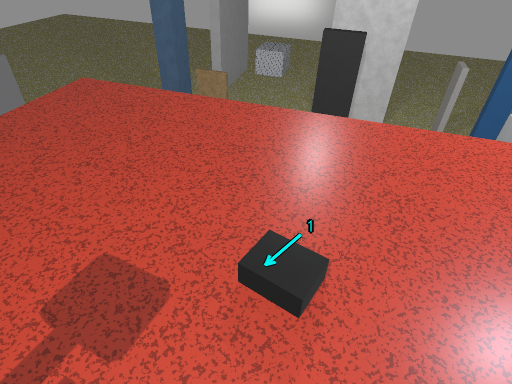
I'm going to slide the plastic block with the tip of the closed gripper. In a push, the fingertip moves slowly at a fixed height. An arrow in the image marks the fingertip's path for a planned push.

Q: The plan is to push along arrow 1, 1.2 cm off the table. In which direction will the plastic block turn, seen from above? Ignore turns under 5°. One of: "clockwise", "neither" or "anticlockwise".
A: anticlockwise
